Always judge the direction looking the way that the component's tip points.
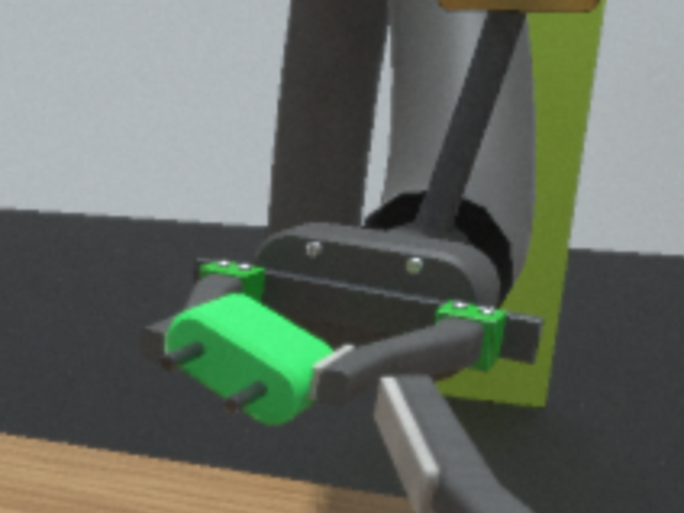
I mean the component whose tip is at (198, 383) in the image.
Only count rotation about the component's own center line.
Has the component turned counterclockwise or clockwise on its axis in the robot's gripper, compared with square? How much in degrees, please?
Counterclockwise, 20.4°
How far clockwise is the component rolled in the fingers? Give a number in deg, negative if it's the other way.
-20.4
